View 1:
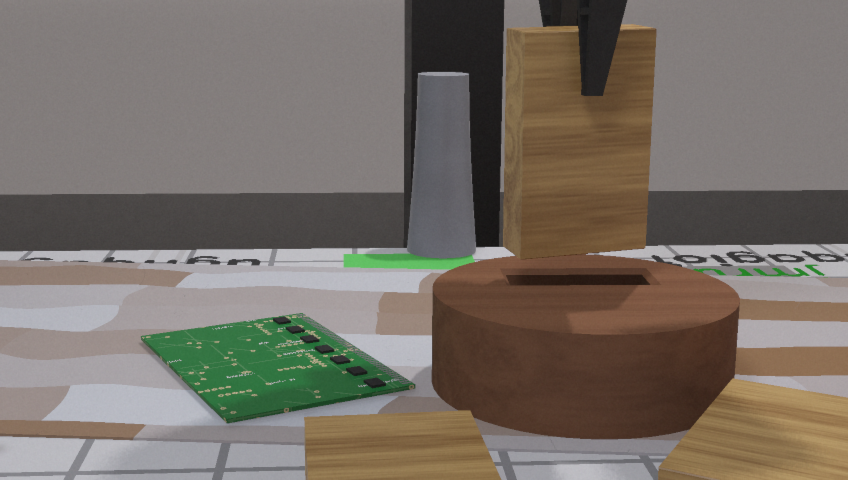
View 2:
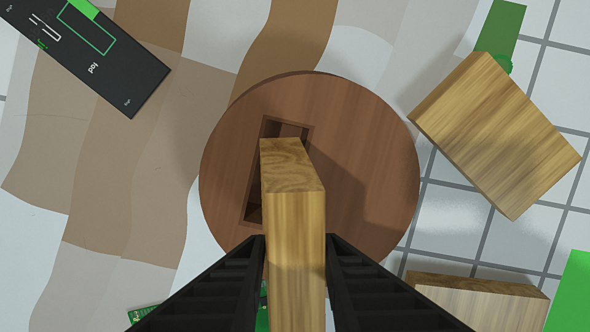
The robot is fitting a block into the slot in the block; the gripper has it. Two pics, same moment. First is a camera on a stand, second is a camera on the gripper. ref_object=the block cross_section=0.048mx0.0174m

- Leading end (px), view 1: (574, 248)
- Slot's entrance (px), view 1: (578, 276)
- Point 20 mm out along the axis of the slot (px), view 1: (580, 222)
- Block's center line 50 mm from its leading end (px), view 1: (578, 109)
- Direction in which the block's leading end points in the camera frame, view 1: [0.00, 0.96, 0.27]
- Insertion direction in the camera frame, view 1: [-0.01, 0.98, 0.22]
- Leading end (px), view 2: (280, 189)
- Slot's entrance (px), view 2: (275, 176)
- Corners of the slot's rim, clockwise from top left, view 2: (266, 119), (309, 129), (284, 230), (242, 222)
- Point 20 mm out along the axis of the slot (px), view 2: (276, 188)
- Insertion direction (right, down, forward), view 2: [-0.05, -0.23, 0.97]
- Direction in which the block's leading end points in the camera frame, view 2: [-0.09, -0.25, 0.96]
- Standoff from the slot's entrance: 11.3 mm
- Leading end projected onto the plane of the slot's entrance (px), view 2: (280, 183)
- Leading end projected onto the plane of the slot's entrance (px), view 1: (572, 278)
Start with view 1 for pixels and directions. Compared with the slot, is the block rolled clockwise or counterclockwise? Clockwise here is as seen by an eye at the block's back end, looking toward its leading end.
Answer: Counterclockwise
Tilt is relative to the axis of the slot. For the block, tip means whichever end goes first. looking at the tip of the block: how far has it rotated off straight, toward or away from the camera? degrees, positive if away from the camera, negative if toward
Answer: +3°
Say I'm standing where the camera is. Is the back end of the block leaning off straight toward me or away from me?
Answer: Toward
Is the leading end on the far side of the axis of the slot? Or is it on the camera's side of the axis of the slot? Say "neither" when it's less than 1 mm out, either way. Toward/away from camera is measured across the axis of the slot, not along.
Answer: Camera's side
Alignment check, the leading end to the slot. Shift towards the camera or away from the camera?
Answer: Away
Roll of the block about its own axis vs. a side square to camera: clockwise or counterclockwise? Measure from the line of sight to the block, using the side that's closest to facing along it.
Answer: Counterclockwise
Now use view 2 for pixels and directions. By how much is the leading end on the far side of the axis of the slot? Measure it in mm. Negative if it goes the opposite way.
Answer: +3.2
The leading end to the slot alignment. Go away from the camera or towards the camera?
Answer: Towards
